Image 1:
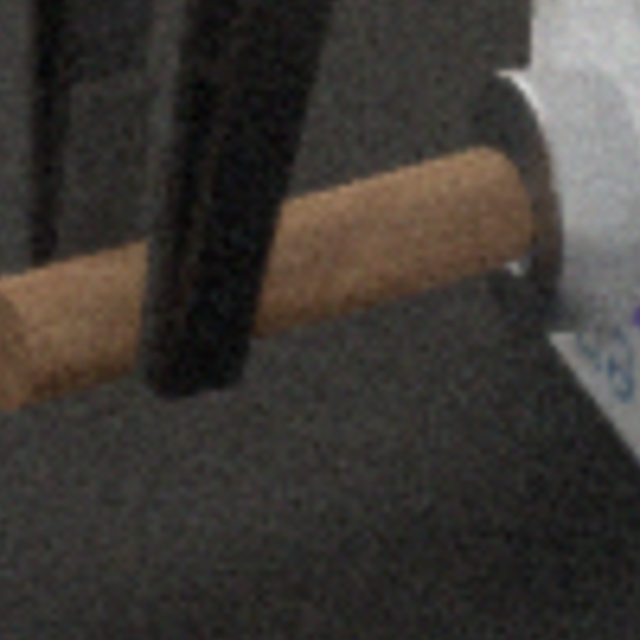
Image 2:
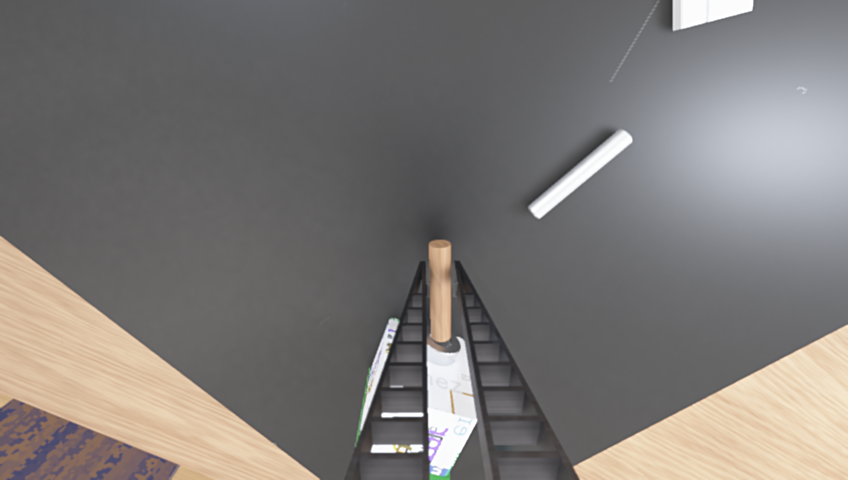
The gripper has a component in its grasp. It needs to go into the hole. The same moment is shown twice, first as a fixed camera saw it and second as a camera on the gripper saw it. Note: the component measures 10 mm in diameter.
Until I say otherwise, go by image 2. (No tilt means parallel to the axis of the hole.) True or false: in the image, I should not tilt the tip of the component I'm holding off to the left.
False

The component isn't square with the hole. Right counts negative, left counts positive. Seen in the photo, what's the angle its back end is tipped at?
20°

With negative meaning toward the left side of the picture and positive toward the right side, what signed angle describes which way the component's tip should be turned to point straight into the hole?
-20°

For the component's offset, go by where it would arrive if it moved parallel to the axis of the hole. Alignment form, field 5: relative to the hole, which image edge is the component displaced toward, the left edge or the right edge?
Left edge

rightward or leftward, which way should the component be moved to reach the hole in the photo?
rightward

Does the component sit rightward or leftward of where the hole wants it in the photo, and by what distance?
Leftward, 1 mm

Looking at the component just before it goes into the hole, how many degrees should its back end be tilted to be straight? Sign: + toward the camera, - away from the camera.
-7°
